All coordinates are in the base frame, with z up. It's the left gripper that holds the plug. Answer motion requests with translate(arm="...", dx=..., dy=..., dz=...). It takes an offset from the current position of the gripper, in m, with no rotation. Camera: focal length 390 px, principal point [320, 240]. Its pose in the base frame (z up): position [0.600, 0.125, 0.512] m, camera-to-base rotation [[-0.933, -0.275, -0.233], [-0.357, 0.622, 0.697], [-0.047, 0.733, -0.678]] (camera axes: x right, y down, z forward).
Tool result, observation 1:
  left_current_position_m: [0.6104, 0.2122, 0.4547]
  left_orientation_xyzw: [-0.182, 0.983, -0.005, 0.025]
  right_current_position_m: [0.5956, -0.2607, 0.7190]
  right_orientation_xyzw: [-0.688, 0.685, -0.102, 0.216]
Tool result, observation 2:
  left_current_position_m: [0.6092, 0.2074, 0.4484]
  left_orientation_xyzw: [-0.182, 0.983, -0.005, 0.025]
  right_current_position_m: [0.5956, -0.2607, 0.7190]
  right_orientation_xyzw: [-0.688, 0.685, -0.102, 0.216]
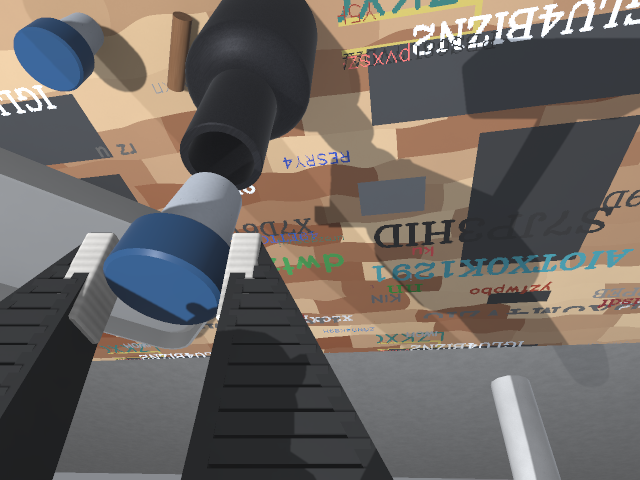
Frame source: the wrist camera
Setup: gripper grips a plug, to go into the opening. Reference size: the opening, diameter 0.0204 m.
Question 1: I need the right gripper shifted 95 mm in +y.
translate(arm="right", dx=0.0000, dy=0.0950, dz=0.0000)
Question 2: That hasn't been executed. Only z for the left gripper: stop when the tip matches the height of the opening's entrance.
translate(arm="left", dx=0.0000, dy=0.0000, dz=-0.0132)
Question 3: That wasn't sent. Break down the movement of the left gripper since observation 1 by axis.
[-0.0012, -0.0048, -0.0063]
